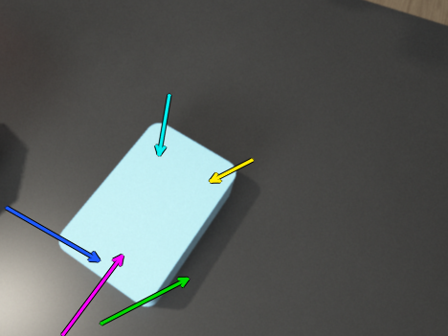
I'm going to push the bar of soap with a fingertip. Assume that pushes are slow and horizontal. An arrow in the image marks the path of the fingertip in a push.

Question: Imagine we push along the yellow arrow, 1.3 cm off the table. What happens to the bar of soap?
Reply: It slides along with almost no turn.
